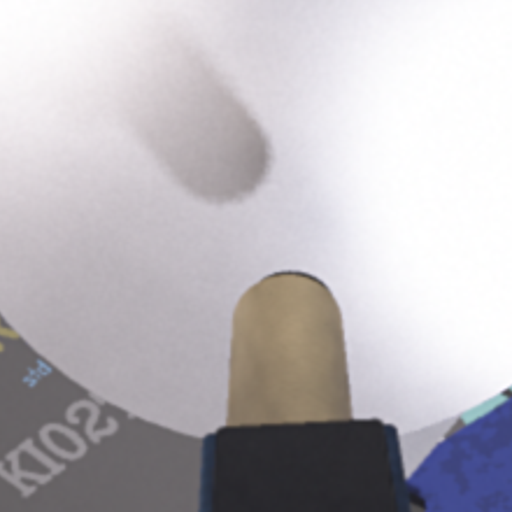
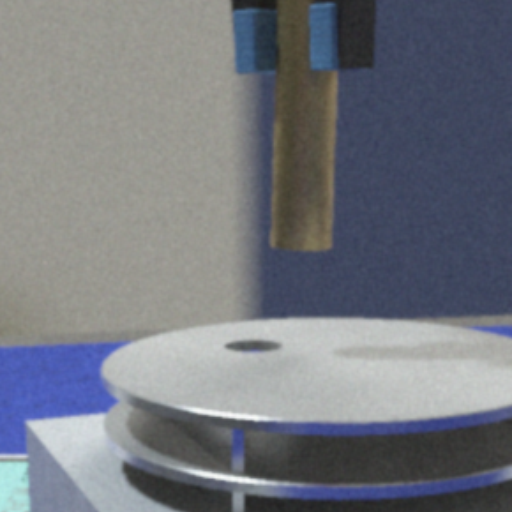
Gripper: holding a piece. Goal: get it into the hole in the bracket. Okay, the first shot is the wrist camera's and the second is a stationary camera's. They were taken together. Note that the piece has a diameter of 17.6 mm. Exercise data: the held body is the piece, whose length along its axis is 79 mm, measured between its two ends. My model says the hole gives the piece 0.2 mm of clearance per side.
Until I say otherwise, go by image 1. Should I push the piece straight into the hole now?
No. Move the piece 0.6 mm right and 17.2 mm away from the camera. Then slide it straight in.
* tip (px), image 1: (287, 324)
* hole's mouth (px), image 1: (290, 311)
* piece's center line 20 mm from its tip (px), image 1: (289, 396)
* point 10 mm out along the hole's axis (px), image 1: (291, 340)
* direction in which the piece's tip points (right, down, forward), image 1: [-0.03, -0.62, 0.79]
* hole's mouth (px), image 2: (253, 345)
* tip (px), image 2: (301, 246)
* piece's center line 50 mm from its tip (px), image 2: (306, 71)
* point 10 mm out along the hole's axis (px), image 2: (253, 313)
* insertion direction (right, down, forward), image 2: [0.00, 0.98, 0.20]
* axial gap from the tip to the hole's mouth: 31.7 mm
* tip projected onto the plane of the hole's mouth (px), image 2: (301, 352)
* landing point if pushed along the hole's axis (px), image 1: (283, 231)
